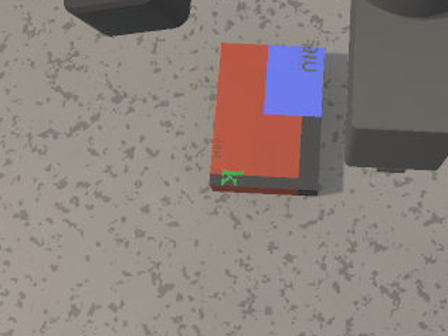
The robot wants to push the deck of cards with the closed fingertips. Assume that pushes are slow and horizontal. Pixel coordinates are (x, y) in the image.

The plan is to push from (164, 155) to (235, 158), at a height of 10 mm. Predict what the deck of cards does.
It slides, and turns counterclockwise by about 10° (seen from above).
